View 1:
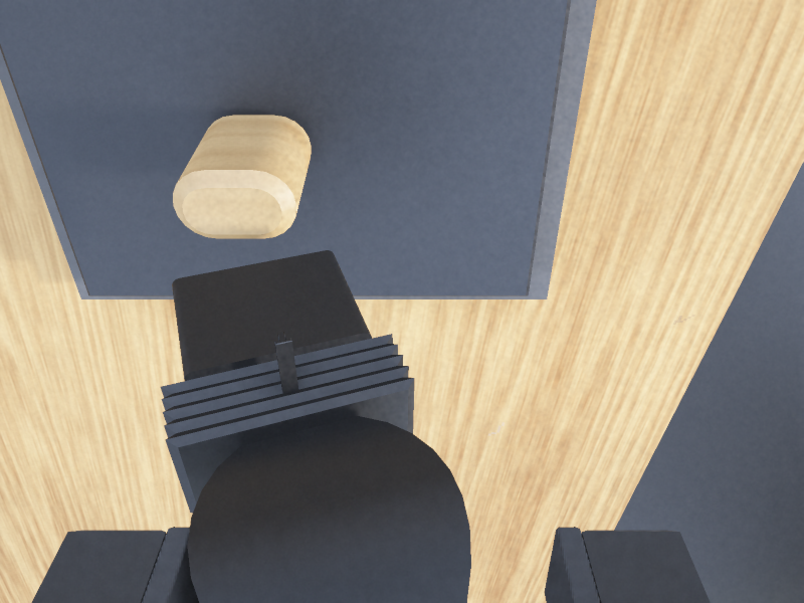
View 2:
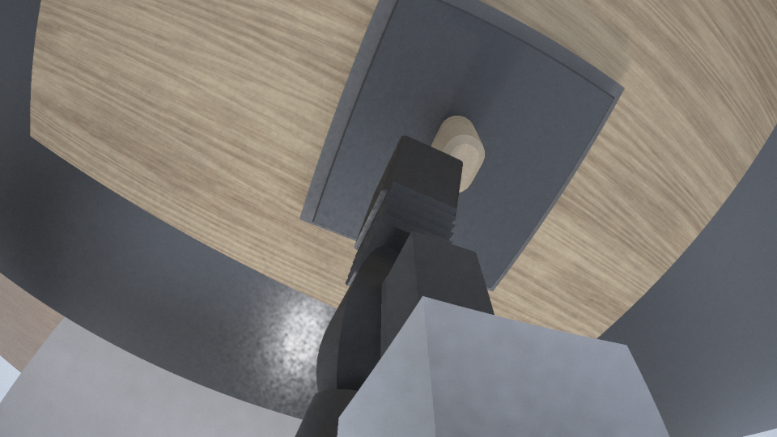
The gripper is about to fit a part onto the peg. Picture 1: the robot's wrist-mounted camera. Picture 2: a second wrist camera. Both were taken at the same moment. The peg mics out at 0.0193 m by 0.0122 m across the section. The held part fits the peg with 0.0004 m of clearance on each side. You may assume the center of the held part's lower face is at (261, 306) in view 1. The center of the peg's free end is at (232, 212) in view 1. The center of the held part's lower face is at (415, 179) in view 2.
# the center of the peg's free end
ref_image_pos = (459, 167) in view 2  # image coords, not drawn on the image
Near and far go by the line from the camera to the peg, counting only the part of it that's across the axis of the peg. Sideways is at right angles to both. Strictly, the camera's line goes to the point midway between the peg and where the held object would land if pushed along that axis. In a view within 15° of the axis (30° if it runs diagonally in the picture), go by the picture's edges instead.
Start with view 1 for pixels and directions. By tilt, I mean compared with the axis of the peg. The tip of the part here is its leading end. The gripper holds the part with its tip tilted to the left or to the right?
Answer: The tip is tilted to the left.
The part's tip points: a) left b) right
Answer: a
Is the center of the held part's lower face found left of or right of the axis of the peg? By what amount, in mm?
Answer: Right, 9 mm
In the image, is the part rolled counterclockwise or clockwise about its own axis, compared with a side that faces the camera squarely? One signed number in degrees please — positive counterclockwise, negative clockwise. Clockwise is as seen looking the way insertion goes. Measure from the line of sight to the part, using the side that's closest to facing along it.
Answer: -5
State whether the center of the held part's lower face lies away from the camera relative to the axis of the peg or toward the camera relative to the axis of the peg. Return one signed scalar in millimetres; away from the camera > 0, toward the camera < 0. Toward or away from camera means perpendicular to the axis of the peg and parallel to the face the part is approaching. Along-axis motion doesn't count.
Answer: +9
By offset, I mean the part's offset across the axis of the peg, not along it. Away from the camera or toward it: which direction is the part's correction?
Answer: Toward the camera.
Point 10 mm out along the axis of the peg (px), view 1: (218, 247)
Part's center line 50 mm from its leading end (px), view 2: (364, 360)
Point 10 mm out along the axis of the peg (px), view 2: (462, 182)
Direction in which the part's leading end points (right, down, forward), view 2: [0.23, -0.72, 0.65]
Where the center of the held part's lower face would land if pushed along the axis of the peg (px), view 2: (416, 165)
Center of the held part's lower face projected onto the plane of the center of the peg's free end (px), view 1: (270, 272)
